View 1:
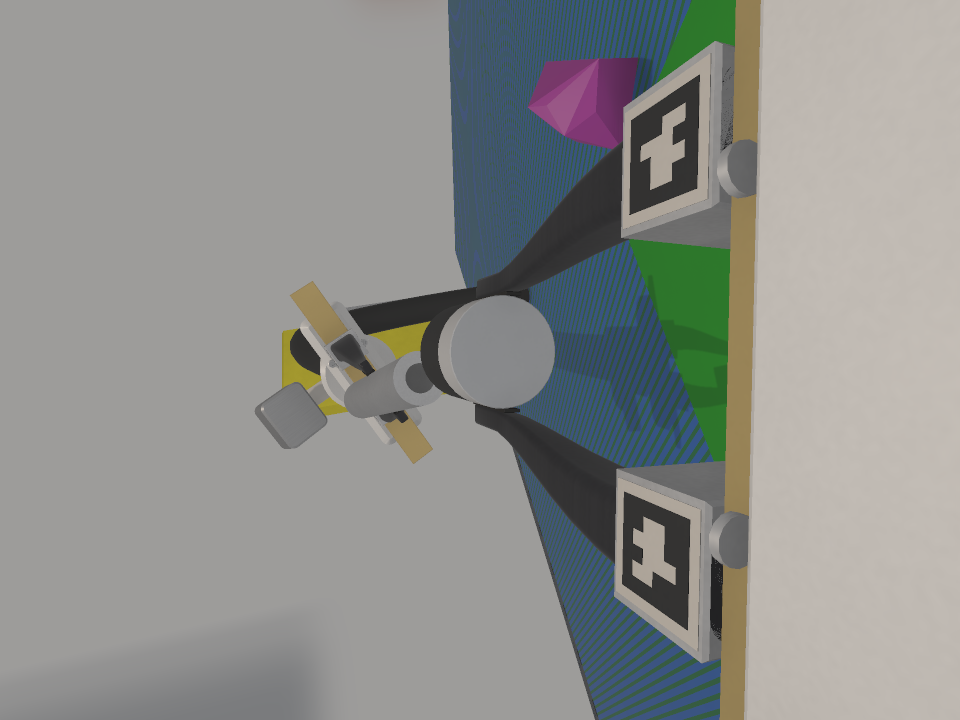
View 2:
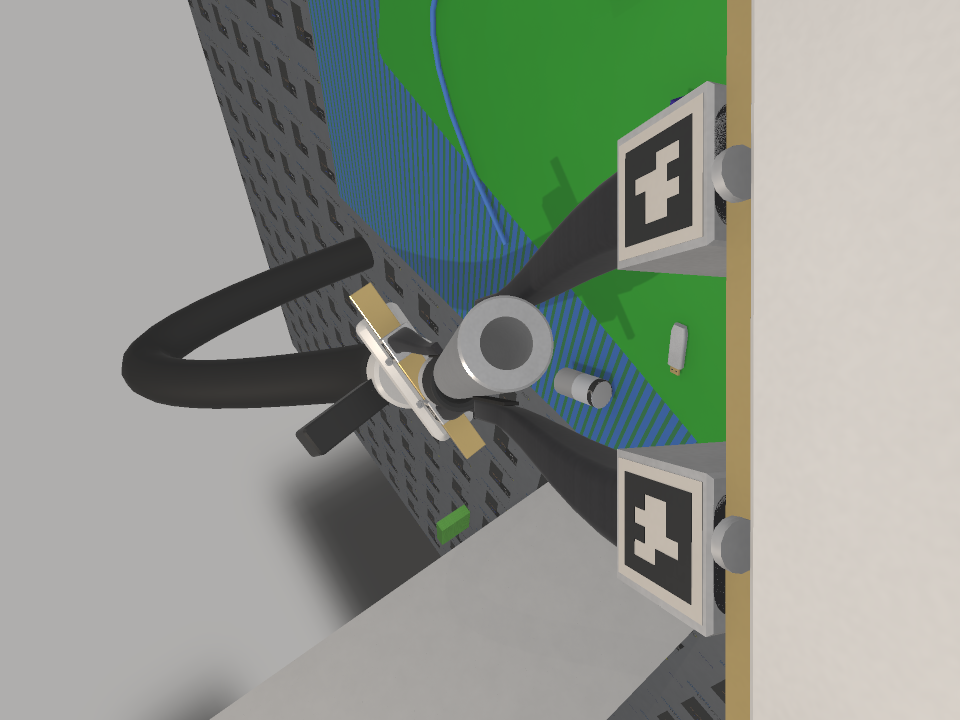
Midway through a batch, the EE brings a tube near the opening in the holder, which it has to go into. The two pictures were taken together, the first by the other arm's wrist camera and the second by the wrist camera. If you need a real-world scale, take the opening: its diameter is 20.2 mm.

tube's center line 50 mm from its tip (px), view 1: [385, 391]
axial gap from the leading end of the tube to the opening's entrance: 36 mm
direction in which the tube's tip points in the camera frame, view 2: [-0.15, 0.08, 0.99]
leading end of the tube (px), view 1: [420, 378]
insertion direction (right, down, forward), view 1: [0.34, 0.02, -0.94]
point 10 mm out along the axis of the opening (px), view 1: [455, 351]
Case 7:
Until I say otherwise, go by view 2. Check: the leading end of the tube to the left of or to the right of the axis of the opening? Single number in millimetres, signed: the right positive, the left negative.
-10
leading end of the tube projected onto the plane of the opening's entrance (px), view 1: [448, 384]
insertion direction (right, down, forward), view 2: [-0.30, 0.00, 0.95]
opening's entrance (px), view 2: [460, 381]
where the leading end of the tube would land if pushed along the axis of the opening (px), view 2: [438, 371]
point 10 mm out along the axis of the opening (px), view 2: [466, 382]
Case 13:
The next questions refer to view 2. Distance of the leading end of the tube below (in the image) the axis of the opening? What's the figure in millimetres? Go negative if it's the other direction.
-5
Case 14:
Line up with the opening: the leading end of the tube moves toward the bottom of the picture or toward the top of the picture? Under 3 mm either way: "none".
down
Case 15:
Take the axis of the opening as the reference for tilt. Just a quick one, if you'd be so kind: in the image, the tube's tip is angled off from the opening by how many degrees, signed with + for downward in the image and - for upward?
+5°
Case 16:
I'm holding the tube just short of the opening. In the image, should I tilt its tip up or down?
Up
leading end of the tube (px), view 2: [459, 373]
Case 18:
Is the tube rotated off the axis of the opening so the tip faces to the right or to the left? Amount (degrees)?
right, 9 degrees
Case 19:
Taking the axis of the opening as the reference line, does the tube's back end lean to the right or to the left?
left
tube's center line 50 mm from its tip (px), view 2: [475, 362]
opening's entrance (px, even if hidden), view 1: [465, 351]
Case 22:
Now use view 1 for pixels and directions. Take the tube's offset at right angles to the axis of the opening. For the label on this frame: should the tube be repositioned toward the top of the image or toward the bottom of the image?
Top
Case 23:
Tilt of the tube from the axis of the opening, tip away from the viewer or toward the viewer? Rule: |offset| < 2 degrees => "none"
away
